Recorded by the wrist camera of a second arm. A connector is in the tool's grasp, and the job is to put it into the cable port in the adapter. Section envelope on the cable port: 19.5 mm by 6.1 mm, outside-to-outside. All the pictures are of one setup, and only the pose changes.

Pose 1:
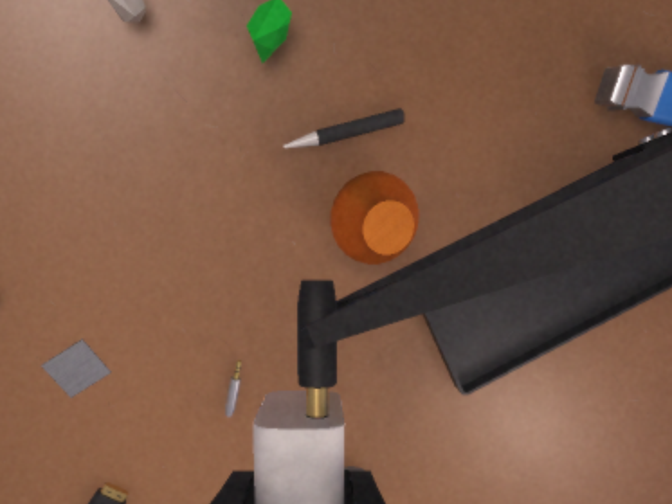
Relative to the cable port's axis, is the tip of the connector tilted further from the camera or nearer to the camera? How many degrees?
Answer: 0°

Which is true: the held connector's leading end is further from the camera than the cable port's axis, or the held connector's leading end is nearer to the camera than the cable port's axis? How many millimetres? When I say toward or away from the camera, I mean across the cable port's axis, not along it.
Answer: 0 mm

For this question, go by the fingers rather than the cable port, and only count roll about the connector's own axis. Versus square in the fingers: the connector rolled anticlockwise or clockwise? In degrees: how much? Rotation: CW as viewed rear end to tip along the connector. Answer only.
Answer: 0°

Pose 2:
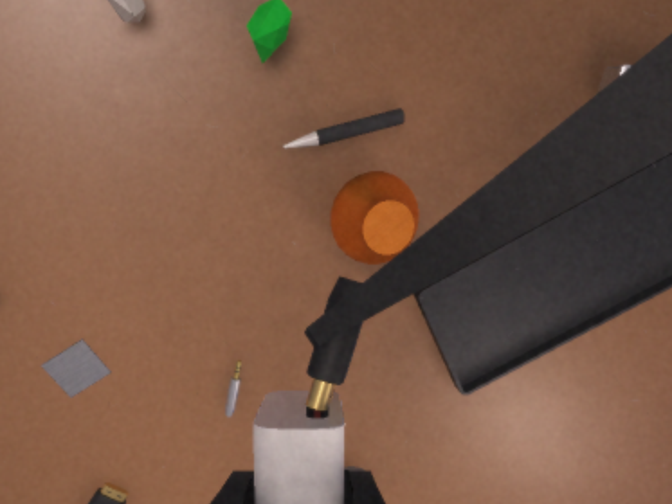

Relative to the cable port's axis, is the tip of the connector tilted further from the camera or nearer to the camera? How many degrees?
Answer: nearer, 1°

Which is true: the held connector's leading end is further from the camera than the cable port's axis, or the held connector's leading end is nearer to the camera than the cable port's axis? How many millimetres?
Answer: further, 2 mm

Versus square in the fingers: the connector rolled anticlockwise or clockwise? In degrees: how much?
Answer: anticlockwise, 8°

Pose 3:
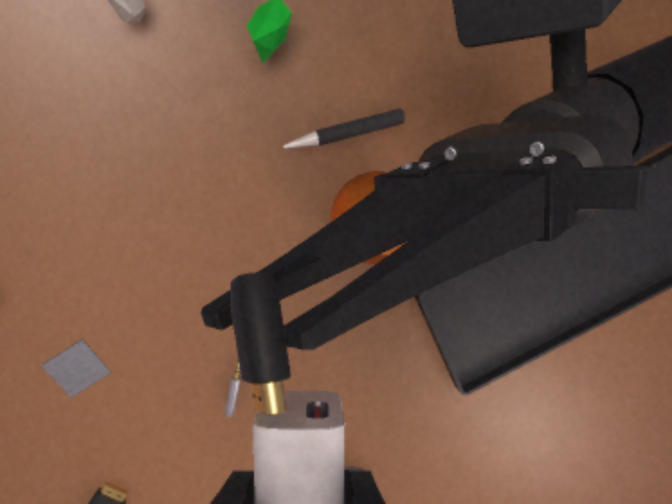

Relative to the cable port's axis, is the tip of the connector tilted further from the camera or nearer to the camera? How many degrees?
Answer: nearer, 6°

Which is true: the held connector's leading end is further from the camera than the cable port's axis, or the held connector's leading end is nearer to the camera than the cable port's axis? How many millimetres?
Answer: nearer, 6 mm

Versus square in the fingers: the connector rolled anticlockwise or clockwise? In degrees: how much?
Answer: clockwise, 29°

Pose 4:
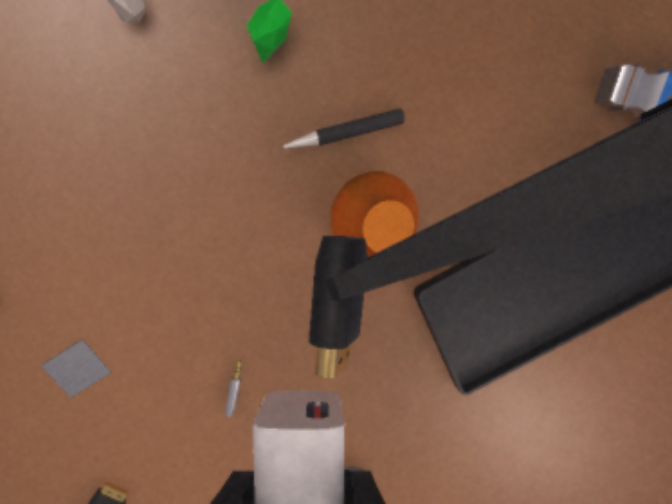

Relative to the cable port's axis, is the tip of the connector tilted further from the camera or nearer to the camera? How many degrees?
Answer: further, 5°

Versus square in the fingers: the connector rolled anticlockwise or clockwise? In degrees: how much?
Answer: clockwise, 15°
